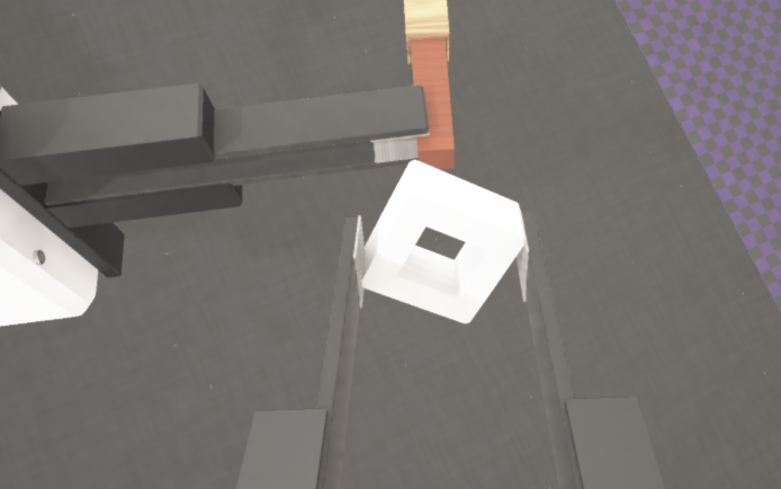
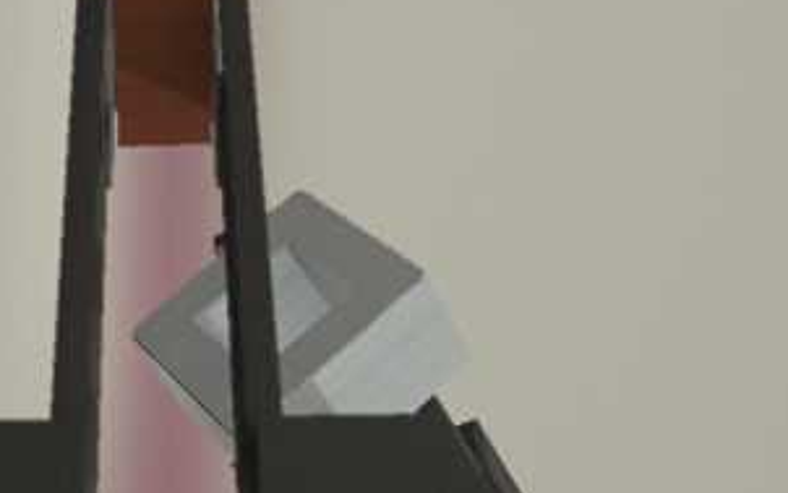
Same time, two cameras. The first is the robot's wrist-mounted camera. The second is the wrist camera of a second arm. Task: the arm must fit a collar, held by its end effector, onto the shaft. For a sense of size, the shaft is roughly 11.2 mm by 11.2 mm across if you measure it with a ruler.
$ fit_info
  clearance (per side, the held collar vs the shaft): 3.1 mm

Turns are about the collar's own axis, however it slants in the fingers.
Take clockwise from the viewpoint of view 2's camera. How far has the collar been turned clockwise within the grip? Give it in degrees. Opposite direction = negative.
-28

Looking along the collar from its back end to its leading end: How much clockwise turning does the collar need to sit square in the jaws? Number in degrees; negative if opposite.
-28
